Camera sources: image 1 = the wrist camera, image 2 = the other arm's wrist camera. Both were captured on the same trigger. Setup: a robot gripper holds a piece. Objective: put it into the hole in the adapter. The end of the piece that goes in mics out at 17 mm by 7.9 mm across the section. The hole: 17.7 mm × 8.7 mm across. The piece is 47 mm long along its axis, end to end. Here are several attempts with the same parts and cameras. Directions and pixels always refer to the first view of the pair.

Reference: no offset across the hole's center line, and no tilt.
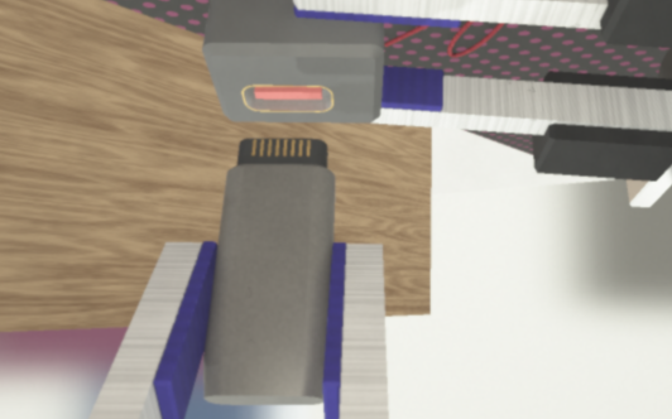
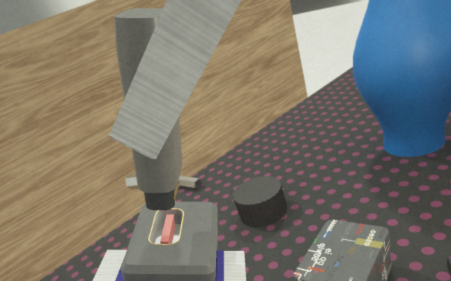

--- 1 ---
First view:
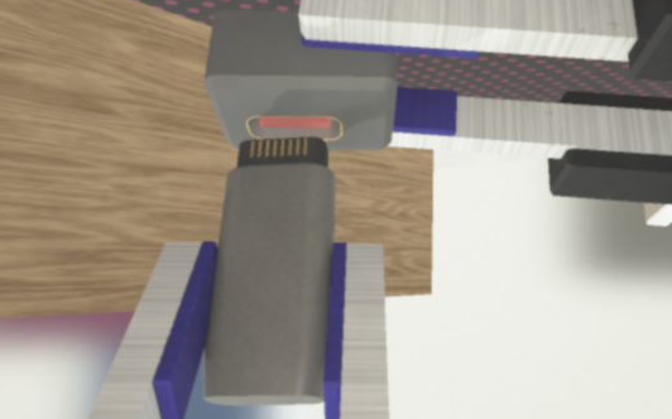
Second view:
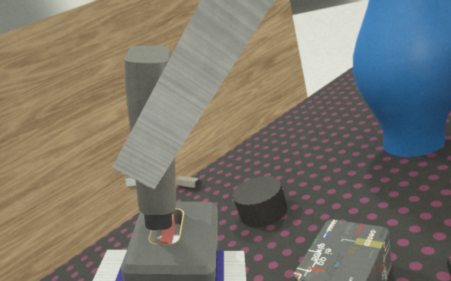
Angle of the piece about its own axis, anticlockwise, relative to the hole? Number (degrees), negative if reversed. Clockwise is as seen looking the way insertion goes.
7
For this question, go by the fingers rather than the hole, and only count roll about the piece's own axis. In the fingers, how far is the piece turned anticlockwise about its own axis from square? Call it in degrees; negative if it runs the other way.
7
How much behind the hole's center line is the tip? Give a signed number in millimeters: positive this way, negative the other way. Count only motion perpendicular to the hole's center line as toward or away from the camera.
2.7
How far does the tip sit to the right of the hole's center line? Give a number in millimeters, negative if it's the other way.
-1.8
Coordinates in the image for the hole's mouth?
(294, 128)
